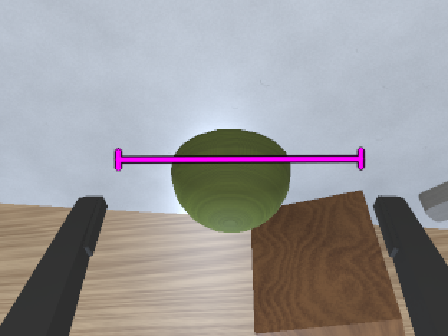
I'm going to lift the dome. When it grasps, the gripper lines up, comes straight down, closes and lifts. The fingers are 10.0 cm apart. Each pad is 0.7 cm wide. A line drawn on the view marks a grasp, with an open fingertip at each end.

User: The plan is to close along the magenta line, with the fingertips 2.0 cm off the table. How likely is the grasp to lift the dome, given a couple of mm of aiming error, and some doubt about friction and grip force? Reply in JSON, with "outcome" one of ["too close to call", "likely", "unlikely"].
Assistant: {"outcome": "unlikely"}
